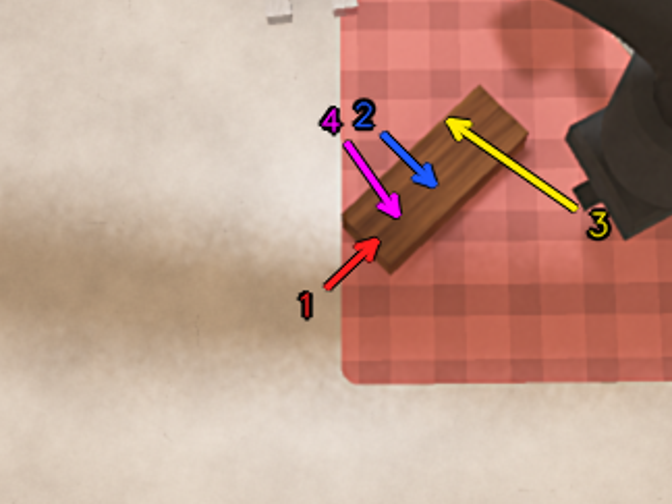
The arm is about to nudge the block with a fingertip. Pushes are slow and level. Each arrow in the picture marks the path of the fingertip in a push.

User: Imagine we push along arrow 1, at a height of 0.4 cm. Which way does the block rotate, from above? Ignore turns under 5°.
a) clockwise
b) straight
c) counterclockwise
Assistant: b
